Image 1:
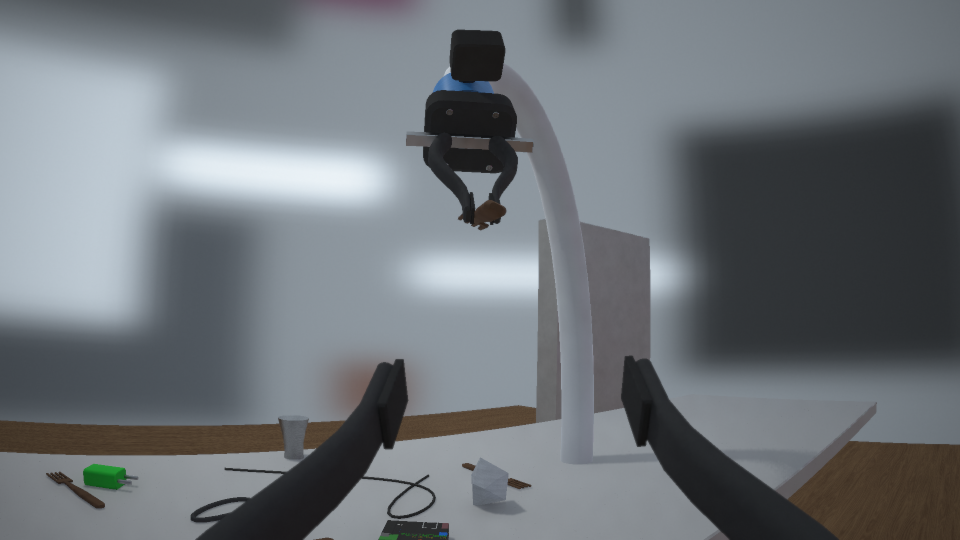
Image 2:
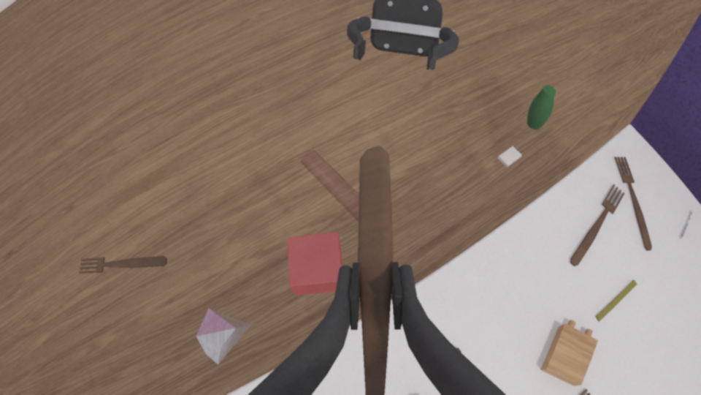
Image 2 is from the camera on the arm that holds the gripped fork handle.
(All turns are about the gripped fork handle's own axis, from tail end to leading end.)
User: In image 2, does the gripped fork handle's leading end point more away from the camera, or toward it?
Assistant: away

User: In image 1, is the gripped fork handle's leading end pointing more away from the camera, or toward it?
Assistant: toward

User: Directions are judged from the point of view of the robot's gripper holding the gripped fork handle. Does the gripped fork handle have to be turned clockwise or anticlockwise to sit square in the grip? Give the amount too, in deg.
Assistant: clockwise, 23.6°

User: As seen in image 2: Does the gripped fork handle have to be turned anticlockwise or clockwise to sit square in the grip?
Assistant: clockwise

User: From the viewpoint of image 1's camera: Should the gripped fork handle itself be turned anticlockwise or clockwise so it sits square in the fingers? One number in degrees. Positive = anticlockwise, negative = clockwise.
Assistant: 23.6

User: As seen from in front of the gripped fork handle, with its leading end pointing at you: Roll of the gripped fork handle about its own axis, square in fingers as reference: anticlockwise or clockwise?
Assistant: clockwise
